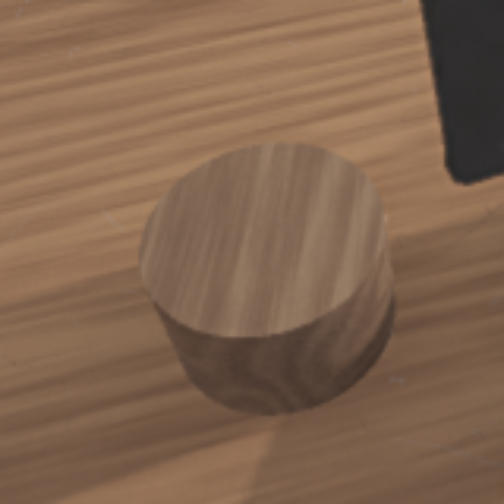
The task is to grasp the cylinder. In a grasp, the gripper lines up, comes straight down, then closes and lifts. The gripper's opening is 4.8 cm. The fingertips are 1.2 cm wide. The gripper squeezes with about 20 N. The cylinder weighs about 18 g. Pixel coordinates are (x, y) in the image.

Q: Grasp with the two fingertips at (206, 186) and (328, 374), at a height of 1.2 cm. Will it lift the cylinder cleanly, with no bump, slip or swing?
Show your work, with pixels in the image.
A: Way in: clear.
The fingers overlap it by 1.2 cm from their tips.
Width at the pads: 3.9 cm
Once gripped, the pads press on it head-on.
Weight: about 18 g
Center of mass: (275, 273), 0.2 cm horizontally from the middle of where it's gripped
The pads can hold that.
Answer: Yes.
